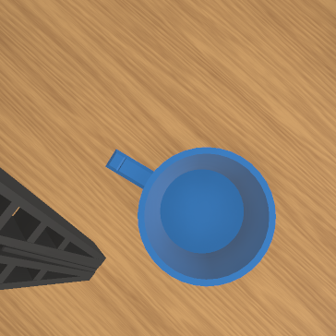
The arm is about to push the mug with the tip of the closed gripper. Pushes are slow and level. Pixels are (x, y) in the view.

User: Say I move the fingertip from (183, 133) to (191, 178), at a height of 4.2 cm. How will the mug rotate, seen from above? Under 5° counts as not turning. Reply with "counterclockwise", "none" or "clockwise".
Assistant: none

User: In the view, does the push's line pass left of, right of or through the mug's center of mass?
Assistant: Through it

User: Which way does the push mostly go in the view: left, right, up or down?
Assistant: down
